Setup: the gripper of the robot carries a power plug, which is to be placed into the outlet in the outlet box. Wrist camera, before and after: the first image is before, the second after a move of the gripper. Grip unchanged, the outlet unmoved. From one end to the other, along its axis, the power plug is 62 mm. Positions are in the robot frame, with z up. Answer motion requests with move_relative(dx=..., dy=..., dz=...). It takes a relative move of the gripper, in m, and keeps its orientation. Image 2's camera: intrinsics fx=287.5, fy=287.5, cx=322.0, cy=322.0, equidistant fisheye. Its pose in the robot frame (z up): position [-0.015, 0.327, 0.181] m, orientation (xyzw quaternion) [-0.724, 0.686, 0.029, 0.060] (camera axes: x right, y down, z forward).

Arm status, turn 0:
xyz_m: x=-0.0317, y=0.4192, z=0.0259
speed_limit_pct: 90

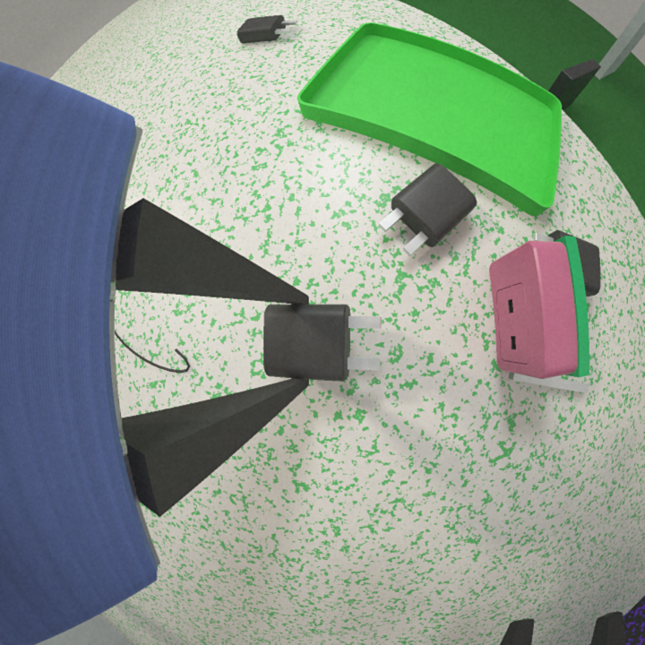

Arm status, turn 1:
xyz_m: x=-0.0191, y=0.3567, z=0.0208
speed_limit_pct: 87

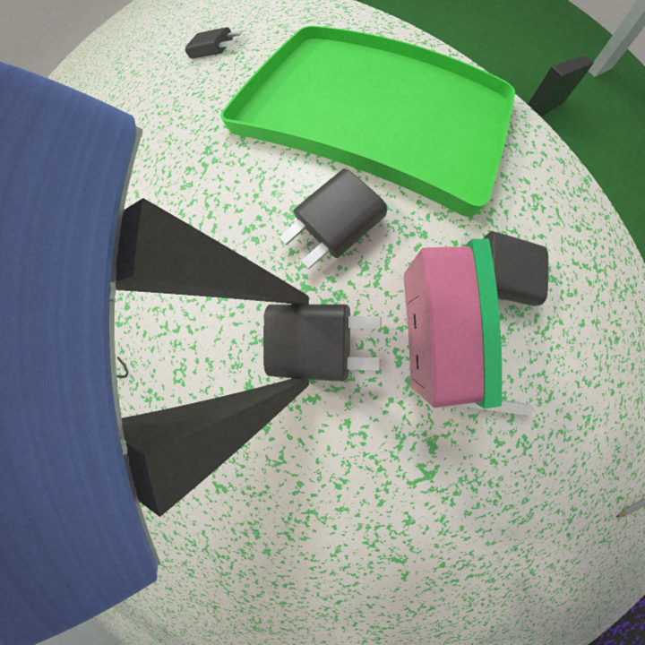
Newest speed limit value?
87%

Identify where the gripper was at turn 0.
x=-0.0317, y=0.4192, z=0.0259

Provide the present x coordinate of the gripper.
-0.0191

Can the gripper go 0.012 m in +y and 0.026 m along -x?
move_relative(dx=-0.0260, dy=0.0120, dz=0.0000)
